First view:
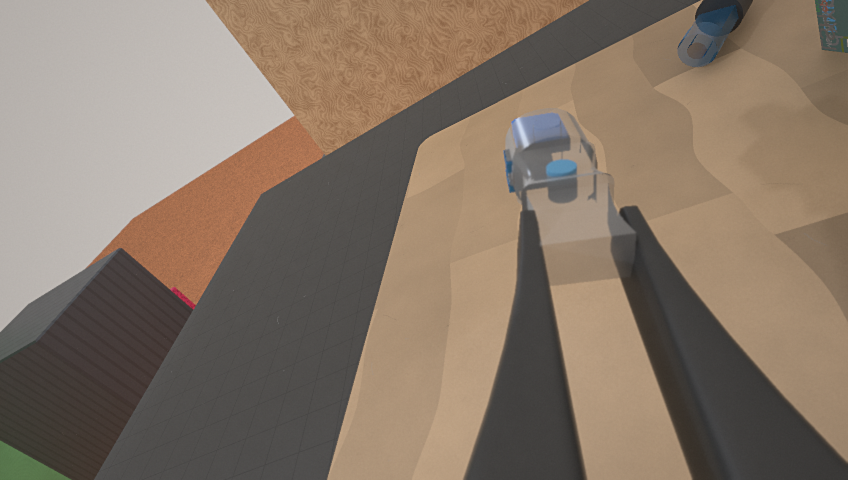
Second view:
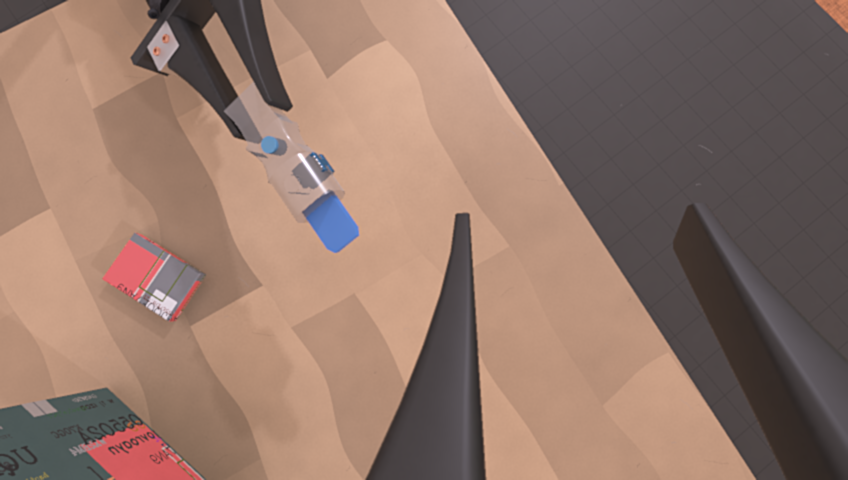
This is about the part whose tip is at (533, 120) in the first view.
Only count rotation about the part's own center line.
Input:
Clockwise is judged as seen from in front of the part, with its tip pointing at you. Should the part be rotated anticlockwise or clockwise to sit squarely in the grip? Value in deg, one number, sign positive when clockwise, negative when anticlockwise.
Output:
-7
